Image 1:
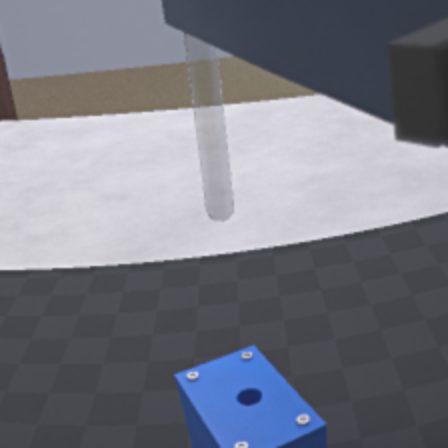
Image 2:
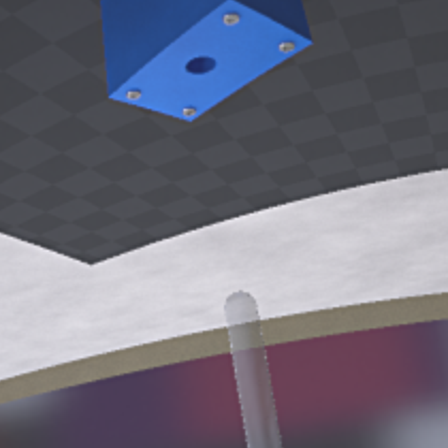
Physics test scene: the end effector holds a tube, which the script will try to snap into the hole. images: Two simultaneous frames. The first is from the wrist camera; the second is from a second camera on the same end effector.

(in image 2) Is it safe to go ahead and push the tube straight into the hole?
Not yet. Tilt the tube's tail end 3° farther from the camera, pivoting on its tip. Then guide it straight in.
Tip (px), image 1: (221, 219)
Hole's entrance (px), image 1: (249, 396)
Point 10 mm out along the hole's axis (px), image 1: (246, 377)
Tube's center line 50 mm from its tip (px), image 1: (202, 59)
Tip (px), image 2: (238, 292)
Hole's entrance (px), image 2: (201, 65)
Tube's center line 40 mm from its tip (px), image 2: (263, 440)
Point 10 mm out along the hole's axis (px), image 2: (205, 91)
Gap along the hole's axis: 75 mm
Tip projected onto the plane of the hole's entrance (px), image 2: (201, 65)
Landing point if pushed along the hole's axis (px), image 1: (249, 396)
